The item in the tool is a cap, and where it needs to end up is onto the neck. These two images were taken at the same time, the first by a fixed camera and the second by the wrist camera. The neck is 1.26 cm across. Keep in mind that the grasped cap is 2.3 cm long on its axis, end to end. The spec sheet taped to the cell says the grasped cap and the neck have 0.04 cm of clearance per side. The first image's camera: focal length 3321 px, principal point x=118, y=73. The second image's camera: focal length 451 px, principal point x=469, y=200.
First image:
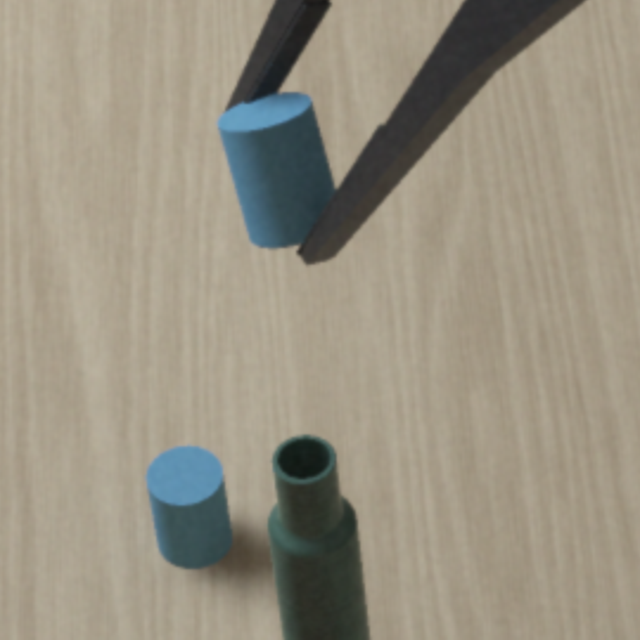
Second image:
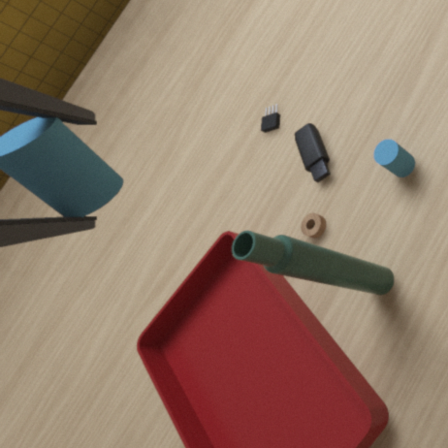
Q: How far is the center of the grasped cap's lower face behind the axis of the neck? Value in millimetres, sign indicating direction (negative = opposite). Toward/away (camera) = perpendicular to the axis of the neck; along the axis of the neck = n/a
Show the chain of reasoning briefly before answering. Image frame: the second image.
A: The second image: leading end at x=94, y=197, neck at x=243, y=244
The first image: leading end at x=296, y=228, neck at x=304, y=458
Let g be the gap along the axis, d the offset away from the second image's camera, and s the offset downward in the second image
s ≈ -2.5 mm
In the second image it looks 42.1 mm out along the axis: 0.76 g + 0.66 d + 0.01 s = 42.1
In the first image it looks 3.9 mm across the axis (right is positive): -0.97 d + 0.24 s = 3.9
Solving: g = 59.5 mm, d = -4.6 mm
Final answer: -4.6

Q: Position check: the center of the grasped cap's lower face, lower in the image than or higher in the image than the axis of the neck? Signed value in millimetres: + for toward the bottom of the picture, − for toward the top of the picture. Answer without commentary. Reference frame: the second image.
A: -2.5

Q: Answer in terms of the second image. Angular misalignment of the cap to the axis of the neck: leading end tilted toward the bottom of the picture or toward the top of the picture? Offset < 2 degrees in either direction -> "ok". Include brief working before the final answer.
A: Leading end at x=94, y=197
20 mm back along its center line: x=32, y=145
If it were straight, that would be at x=9, y=173
The difference has a component of 34.6 px toward the top of the picture
At about 3.99 px/mm, that's 34.6 / 3.99 = 8.7 mm
Its tail end leans asin(8.7 / 20) = 26° that way, so its leading end points toward the bottom of the picture
Final answer: down
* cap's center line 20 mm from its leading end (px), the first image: x=269, y=128
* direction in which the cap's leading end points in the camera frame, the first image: [0.26, 0.92, 0.29]
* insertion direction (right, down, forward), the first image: [0.12, 0.73, 0.67]
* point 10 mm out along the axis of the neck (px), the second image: x=223, y=239
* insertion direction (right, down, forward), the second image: [0.36, 0.30, 0.89]
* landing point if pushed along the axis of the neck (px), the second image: x=253, y=241
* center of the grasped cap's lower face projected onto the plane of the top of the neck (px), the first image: x=322, y=442
